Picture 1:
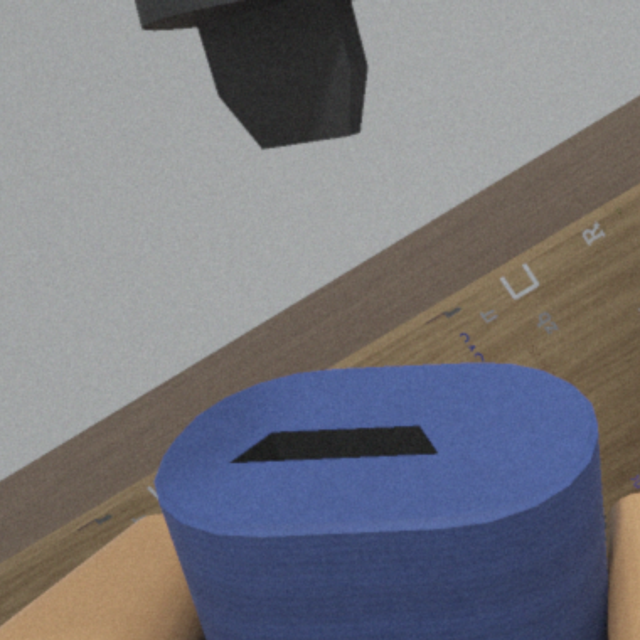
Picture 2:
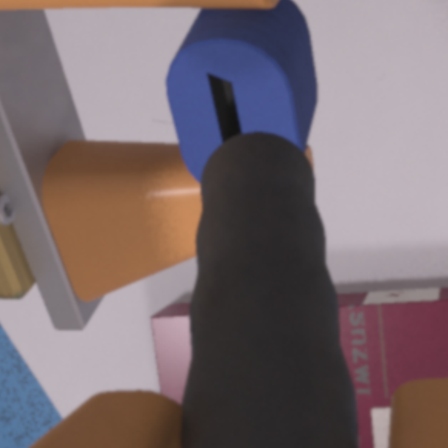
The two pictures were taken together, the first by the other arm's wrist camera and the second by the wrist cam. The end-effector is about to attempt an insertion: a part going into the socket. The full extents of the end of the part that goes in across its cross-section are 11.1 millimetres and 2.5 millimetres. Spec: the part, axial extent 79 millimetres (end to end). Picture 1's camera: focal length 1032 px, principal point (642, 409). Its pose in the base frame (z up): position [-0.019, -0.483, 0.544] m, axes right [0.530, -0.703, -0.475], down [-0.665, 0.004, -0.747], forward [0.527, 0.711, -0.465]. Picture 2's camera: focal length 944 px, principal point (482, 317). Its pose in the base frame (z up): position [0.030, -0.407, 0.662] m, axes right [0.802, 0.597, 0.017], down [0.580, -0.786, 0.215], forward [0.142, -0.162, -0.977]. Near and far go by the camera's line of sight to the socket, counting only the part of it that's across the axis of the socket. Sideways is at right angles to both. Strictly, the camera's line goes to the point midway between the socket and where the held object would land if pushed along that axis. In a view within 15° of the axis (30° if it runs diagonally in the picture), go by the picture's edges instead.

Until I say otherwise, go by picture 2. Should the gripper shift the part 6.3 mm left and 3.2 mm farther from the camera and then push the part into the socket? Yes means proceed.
No. Swing the part's tail end 7° left and 12° farther from the camera, pivoting on its tip. Roll it 32° counterclockwise, as seen from its tail end. Then make that move, and slide it straight in.
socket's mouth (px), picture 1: (339, 443)
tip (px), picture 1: (315, 140)
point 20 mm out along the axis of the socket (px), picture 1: (263, 103)
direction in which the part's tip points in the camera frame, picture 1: [0.18, 0.92, 0.34]
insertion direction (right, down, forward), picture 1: [0.03, 0.85, 0.52]
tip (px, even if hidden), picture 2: (257, 166)
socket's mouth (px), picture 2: (226, 111)
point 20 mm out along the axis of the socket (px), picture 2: (197, 184)
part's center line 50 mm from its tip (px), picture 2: (268, 377)
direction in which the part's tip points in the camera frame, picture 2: [-0.22, -0.49, 0.84]
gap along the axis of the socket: 16.0 mm
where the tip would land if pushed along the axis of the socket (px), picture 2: (275, 110)
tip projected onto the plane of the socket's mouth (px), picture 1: (364, 384)
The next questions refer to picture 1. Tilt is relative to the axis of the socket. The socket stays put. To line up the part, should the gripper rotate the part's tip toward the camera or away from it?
Rotate the tip 13° away from the camera.
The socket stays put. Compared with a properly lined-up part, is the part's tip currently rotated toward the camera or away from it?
The tip is rotated 13° toward the camera.
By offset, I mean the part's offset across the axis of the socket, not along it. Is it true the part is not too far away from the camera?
No
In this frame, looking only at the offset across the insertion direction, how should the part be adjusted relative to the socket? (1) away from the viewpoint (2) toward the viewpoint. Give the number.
2
